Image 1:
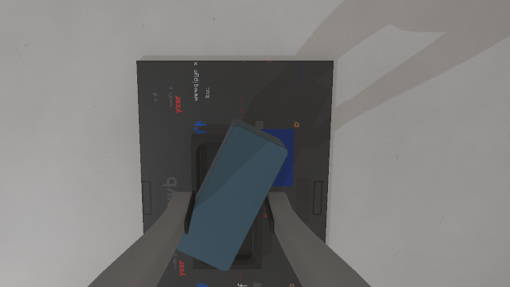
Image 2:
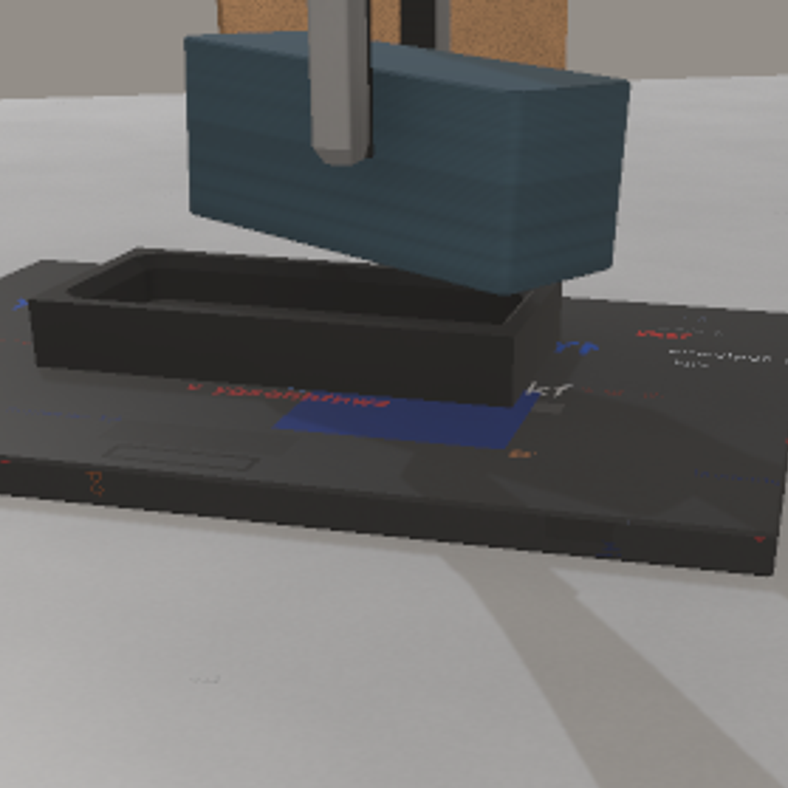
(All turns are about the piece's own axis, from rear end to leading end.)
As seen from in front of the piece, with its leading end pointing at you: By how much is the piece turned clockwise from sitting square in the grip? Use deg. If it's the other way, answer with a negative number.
-26
